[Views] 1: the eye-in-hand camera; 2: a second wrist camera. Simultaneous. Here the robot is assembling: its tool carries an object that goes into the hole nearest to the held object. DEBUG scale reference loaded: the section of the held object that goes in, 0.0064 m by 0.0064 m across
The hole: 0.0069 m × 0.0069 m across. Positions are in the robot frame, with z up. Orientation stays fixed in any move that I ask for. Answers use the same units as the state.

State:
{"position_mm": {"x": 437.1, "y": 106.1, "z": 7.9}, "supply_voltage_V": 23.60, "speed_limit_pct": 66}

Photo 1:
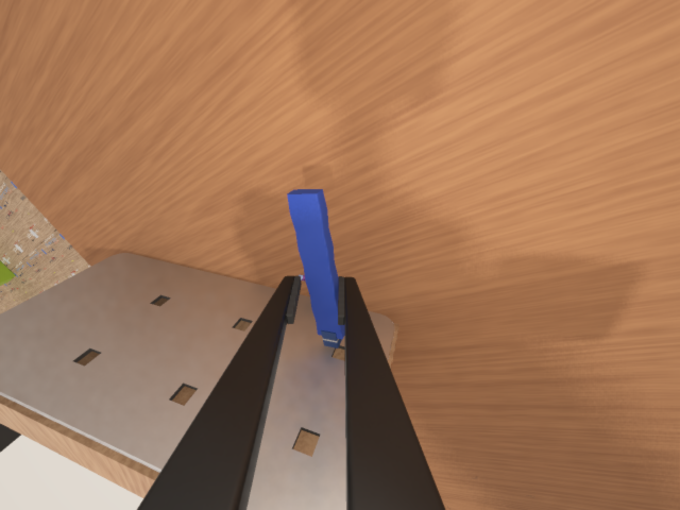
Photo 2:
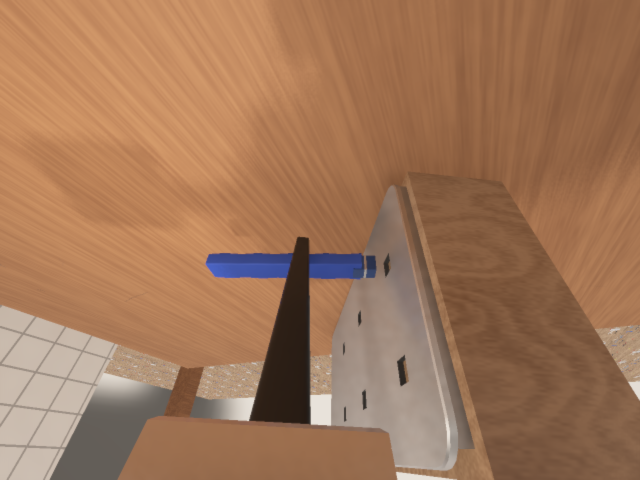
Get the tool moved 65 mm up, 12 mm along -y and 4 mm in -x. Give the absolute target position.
{"x": 433.1, "y": 94.1, "z": 72.9}
